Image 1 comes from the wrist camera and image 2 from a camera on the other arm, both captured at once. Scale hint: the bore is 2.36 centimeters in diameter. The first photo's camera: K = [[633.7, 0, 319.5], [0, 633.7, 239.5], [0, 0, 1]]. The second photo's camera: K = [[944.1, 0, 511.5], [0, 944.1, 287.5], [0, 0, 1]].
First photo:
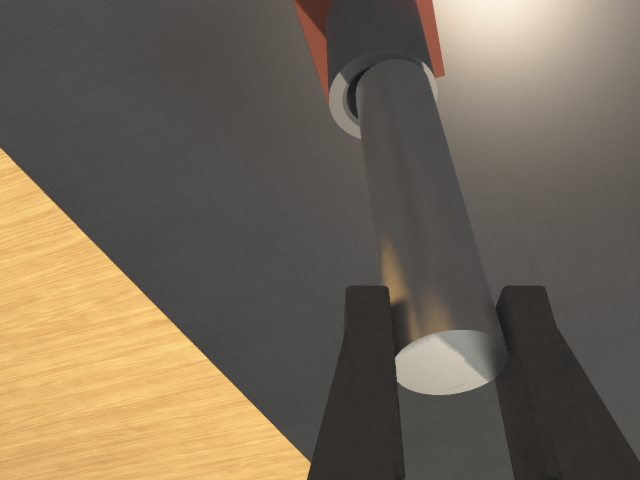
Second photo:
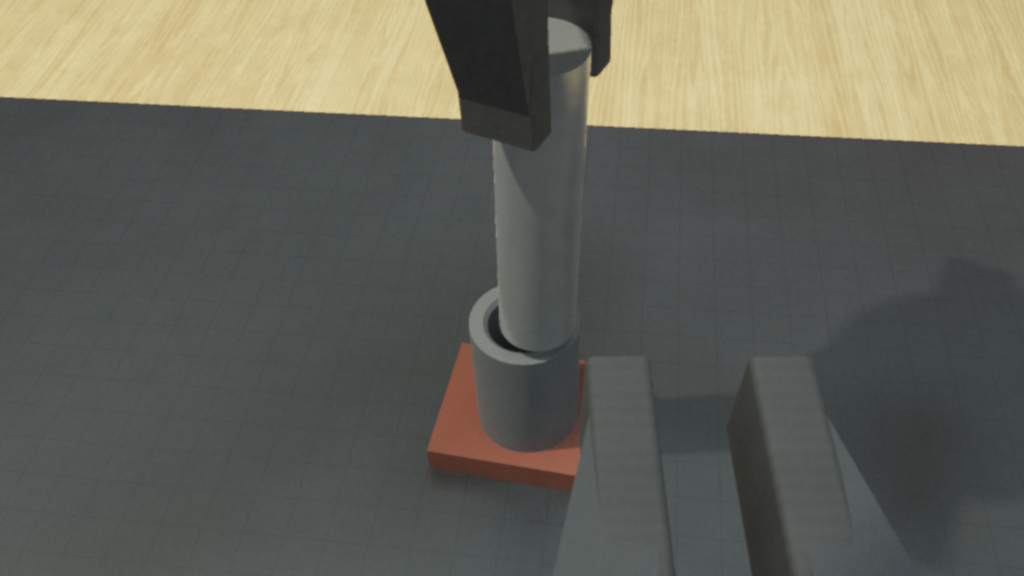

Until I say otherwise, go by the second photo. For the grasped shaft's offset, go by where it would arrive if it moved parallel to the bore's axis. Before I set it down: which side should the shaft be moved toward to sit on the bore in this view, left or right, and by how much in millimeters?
Left, 4.0 millimeters

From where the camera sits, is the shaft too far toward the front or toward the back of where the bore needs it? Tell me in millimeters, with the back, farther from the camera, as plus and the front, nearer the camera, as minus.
-4.8 mm

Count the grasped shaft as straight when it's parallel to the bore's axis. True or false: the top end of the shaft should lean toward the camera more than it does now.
False

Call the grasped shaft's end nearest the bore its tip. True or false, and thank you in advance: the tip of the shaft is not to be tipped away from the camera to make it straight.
True
